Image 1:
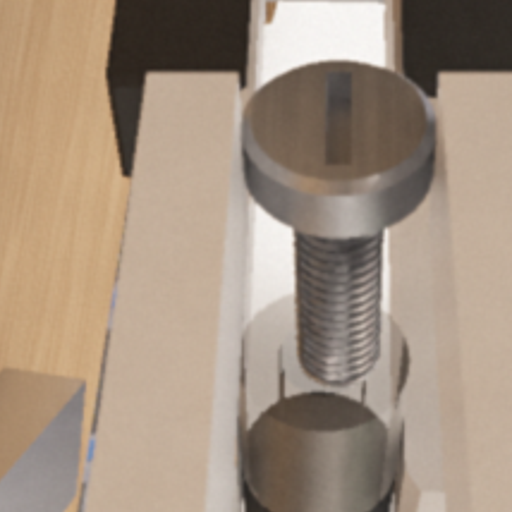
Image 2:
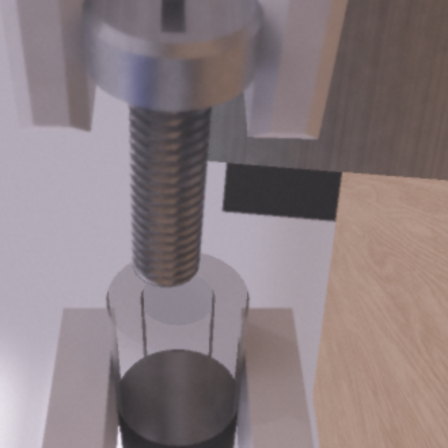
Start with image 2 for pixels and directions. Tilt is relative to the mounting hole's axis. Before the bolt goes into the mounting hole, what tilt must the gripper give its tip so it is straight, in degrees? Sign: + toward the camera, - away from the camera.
+2°

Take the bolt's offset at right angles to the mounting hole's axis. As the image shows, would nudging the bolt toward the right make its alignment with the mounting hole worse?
No

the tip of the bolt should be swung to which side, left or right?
right

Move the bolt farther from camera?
No

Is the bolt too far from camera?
Yes
